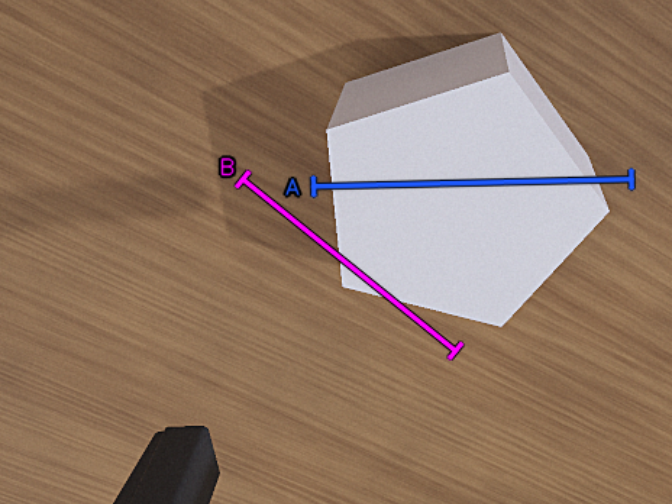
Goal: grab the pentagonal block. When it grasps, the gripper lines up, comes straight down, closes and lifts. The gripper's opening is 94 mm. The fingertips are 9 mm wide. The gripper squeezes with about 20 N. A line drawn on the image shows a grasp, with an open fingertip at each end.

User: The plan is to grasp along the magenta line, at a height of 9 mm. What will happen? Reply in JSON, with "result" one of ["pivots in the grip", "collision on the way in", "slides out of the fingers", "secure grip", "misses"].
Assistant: {"result": "misses"}
